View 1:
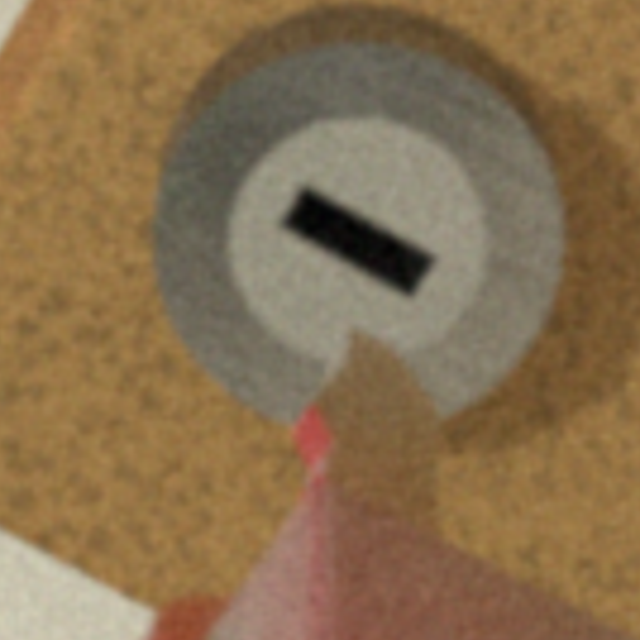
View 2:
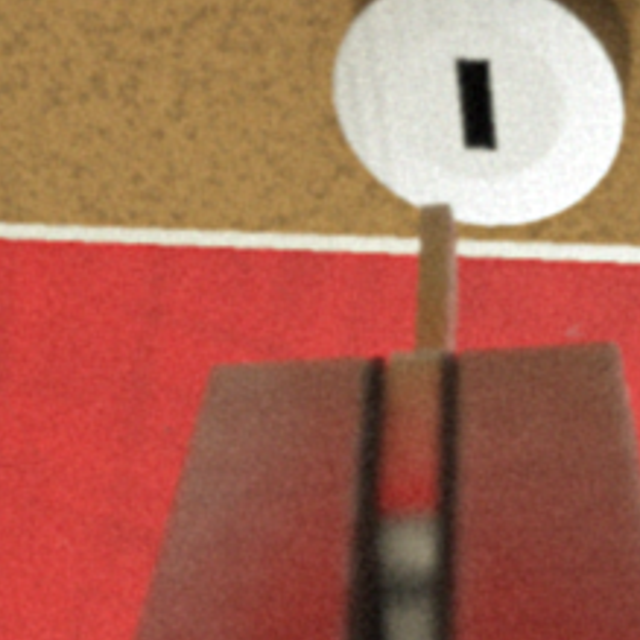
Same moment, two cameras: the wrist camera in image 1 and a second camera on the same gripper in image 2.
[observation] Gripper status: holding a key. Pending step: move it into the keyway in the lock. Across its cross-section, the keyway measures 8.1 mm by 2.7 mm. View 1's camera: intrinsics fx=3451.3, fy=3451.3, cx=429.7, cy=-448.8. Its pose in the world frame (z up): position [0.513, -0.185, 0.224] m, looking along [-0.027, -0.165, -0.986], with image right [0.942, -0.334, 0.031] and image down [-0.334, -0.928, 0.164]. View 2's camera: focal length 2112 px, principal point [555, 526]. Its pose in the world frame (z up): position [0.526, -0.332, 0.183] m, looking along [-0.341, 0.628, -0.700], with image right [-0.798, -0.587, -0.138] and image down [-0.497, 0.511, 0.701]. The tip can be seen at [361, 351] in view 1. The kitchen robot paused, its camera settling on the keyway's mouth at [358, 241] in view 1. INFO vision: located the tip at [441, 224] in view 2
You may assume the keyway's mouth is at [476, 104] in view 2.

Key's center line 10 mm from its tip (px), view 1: [357, 474]
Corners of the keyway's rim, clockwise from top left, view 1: [304, 182], [438, 257], [411, 299], [278, 225]
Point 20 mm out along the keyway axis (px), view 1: [362, 397]
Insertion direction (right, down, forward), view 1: [-0.03, -0.16, 0.99]
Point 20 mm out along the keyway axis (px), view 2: [427, 272]
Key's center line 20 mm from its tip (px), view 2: [435, 401]
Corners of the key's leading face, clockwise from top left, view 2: [425, 211], [454, 209], [457, 237], [428, 238]
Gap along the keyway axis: 14.6 mm
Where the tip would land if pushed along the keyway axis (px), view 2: [476, 104]
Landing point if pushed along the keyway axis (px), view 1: [358, 241]
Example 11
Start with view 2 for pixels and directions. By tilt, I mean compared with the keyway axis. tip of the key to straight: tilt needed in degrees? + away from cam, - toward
-7°
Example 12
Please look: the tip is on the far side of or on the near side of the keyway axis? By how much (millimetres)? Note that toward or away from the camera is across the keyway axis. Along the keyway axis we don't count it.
0.0 mm
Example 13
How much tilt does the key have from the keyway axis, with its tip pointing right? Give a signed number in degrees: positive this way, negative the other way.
-8
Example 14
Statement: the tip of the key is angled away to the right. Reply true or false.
false
